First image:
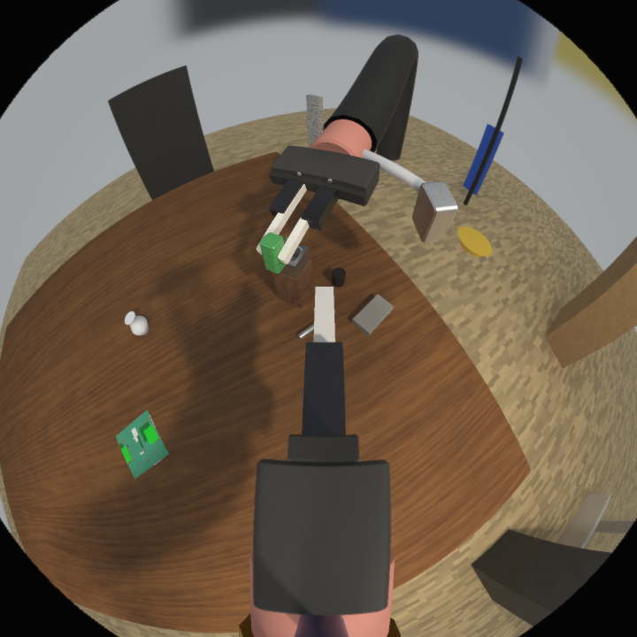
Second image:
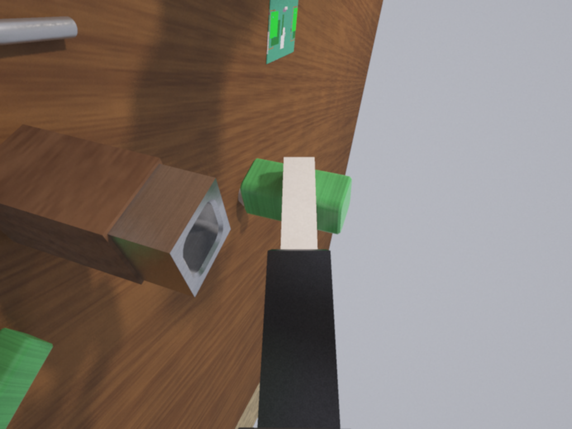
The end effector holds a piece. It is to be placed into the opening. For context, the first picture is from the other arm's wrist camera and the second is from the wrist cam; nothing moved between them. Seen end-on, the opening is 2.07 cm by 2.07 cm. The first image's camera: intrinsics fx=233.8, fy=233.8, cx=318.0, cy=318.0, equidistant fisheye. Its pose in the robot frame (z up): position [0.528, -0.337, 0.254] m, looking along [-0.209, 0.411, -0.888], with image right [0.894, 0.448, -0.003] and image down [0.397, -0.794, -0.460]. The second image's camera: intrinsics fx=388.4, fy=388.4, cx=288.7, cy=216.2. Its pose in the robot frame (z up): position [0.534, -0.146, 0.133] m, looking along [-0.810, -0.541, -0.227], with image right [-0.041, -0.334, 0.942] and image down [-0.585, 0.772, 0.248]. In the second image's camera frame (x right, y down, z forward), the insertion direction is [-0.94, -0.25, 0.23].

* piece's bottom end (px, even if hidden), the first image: (276, 265)
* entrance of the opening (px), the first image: (289, 252)
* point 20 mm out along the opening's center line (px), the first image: (287, 237)
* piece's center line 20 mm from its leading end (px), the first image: (273, 251)
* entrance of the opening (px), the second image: (204, 239)
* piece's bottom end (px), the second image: (250, 185)
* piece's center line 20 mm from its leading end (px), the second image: (303, 196)
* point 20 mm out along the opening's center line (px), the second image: (260, 255)
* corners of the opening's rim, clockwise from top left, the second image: (212, 196), (223, 231), (197, 280), (181, 248)
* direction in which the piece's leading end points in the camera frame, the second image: [-0.94, -0.22, 0.25]
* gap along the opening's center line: 0.59 cm
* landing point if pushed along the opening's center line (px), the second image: (235, 182)
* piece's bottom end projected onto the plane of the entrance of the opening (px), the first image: (277, 269)
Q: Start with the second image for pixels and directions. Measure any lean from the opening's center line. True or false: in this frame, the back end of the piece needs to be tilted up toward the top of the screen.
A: False
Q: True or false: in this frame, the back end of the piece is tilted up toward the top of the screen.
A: True
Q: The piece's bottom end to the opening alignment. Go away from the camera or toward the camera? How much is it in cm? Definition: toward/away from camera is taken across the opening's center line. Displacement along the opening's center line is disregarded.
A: toward, 1.28 cm
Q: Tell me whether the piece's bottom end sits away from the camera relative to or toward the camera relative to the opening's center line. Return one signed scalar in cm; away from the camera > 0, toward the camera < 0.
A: 1.28
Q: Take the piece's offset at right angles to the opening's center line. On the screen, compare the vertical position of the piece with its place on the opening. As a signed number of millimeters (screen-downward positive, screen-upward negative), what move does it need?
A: +22.1 mm
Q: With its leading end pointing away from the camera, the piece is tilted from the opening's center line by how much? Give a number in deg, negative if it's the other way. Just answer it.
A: 1
